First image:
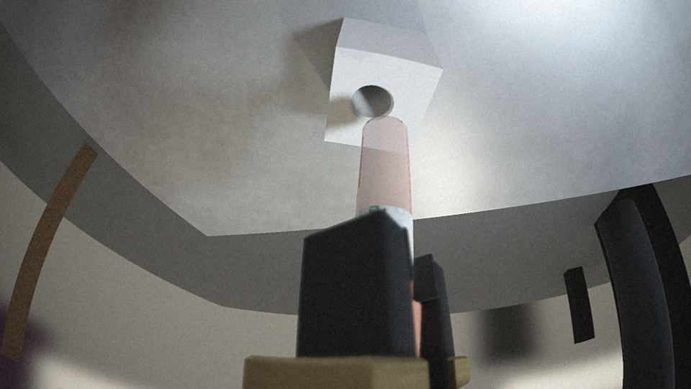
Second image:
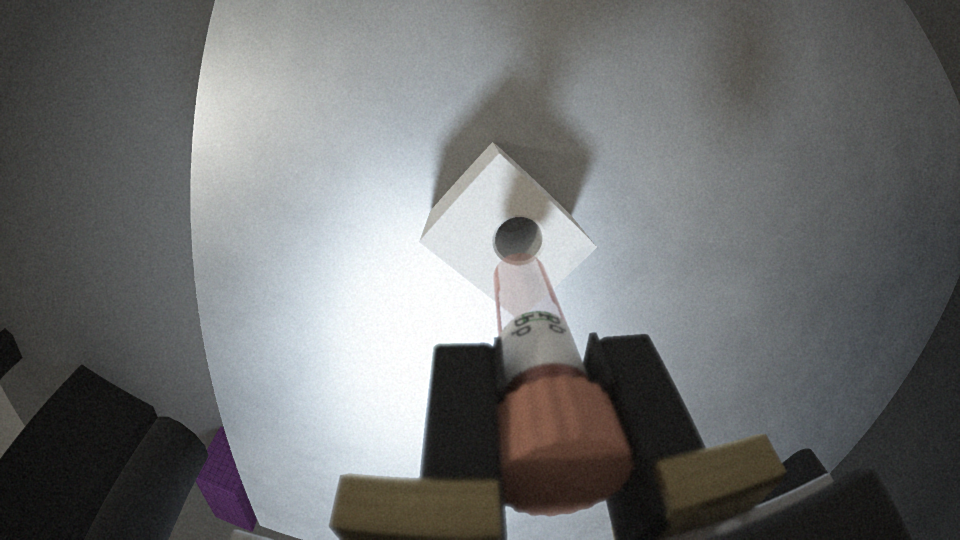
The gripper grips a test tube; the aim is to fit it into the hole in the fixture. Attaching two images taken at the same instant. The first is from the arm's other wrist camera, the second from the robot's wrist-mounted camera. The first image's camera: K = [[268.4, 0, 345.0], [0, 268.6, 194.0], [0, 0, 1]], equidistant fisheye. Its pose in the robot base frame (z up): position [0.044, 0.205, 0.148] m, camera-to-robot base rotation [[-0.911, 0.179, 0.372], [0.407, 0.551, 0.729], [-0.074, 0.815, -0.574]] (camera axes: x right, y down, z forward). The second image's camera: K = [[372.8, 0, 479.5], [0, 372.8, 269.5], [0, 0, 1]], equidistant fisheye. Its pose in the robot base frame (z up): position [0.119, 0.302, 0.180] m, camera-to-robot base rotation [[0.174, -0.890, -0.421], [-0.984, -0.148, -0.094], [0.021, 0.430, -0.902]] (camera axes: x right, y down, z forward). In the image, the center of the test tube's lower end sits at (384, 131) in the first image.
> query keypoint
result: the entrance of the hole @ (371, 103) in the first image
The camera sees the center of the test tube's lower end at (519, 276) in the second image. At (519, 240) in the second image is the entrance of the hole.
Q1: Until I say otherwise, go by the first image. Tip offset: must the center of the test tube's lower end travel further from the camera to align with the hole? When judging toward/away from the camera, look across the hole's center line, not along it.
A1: Yes
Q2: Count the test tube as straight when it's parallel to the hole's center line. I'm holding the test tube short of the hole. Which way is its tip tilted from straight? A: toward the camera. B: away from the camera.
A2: A
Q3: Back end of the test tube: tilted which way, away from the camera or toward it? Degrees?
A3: Away from the camera, 2°
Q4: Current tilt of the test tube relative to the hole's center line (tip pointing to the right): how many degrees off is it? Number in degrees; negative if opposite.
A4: +2
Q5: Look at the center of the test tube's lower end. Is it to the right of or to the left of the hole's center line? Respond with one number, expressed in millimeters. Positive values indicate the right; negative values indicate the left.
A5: +5.7
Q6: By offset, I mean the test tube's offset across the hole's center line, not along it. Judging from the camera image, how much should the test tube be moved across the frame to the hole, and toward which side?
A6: 5.7 mm toward the left
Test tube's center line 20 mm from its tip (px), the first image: (384, 169)
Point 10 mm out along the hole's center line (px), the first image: (371, 116)
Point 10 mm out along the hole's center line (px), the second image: (522, 250)
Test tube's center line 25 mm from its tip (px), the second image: (528, 312)
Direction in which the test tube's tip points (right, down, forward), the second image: [0.00, -0.39, 0.92]
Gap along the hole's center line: 21.2 mm
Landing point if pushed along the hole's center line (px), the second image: (513, 253)
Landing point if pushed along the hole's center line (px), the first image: (383, 102)
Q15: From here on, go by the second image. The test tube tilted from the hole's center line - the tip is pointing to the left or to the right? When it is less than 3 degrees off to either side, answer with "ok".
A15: ok
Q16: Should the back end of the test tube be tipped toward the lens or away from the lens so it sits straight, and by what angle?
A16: Away from the lens, 3°
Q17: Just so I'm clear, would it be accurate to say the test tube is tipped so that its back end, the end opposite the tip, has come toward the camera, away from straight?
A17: Yes
